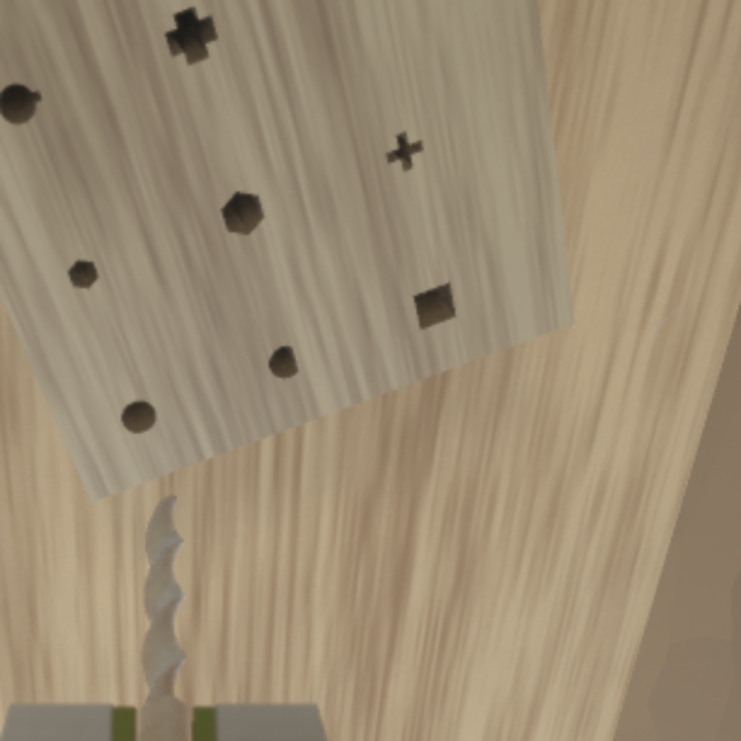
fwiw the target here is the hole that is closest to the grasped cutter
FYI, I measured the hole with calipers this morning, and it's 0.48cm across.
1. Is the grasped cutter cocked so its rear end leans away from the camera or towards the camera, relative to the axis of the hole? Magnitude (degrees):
Towards, 4°
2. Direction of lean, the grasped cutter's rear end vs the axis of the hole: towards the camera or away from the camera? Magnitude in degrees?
Towards, 4°
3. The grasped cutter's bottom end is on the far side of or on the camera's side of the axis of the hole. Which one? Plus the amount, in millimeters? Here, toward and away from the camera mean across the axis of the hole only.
Far side, 0.7 mm
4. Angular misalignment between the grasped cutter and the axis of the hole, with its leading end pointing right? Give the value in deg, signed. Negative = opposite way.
8
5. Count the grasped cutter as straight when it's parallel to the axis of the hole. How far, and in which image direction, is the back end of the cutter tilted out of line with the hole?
8° to the left
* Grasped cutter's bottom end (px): (164, 508)
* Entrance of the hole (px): (138, 417)
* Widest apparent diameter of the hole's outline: 36 px
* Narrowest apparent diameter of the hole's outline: 32 px
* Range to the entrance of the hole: 16.9 cm
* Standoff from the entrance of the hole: 22.8 mm
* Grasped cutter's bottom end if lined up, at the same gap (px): (164, 503)
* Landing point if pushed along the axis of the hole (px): (138, 421)
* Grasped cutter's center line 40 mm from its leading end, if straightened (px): (228, 724)
